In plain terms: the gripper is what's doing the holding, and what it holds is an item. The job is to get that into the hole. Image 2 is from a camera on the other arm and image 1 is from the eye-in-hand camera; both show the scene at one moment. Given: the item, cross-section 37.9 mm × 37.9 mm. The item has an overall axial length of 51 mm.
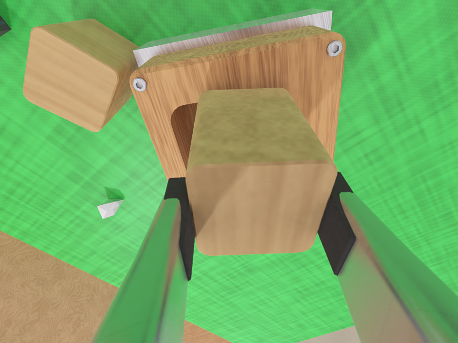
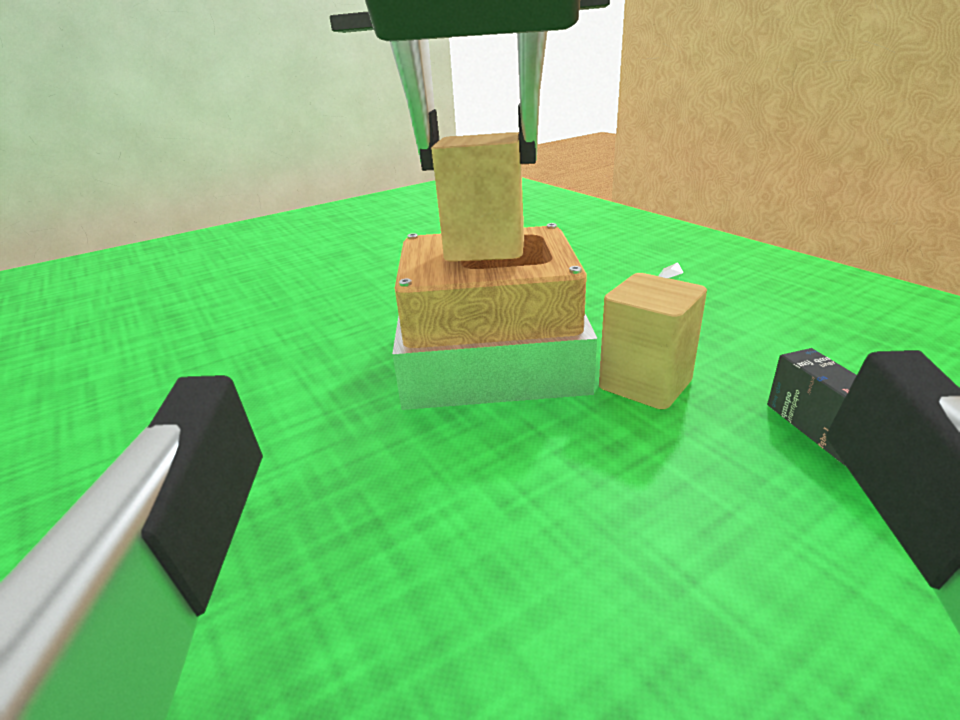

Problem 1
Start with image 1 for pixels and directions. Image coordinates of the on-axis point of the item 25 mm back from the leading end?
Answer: (248,162)
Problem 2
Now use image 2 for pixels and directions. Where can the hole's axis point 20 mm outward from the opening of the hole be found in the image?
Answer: (502,212)
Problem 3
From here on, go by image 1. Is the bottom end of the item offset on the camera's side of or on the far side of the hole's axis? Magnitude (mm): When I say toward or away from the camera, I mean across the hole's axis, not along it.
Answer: 9.3 mm to the camera's side
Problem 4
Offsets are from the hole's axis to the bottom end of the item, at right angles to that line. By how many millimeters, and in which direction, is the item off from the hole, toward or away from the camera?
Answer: 9.3 mm toward the camera
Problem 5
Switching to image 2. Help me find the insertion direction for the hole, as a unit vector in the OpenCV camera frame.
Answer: [0.06, 0.86, 0.52]
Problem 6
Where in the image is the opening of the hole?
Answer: (504,250)
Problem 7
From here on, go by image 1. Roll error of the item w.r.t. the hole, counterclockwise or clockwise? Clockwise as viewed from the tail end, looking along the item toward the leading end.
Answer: Clockwise
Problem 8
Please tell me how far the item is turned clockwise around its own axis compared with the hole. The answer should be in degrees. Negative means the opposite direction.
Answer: 8
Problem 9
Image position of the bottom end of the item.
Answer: (243,130)
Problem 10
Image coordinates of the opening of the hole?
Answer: (224,144)
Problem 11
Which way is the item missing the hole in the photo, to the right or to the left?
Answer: It's missing it to the right.
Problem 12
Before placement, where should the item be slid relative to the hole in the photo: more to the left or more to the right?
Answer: It should be slid more to the left.
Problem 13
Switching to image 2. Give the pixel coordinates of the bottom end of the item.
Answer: (485,248)
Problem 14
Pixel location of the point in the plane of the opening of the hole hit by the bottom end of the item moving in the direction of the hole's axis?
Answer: (486,257)
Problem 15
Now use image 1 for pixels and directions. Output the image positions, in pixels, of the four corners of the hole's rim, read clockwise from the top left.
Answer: (165,108), (267,90), (273,174), (191,186)
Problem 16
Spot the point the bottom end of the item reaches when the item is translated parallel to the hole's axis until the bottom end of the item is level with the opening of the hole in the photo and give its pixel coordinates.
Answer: (242,125)
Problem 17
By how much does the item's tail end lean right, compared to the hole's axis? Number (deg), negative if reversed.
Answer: 1
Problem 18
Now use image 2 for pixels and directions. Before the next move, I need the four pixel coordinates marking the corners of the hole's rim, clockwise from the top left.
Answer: (459,239), (541,233), (555,263), (461,270)
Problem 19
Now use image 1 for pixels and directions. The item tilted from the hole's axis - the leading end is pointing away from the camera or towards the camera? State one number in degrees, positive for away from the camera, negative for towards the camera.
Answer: -3
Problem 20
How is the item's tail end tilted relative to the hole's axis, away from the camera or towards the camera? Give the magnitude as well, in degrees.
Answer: 3° away
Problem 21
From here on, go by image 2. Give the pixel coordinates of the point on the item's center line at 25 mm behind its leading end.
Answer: (481,197)
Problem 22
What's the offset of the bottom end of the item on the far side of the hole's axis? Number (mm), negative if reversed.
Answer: -9.0
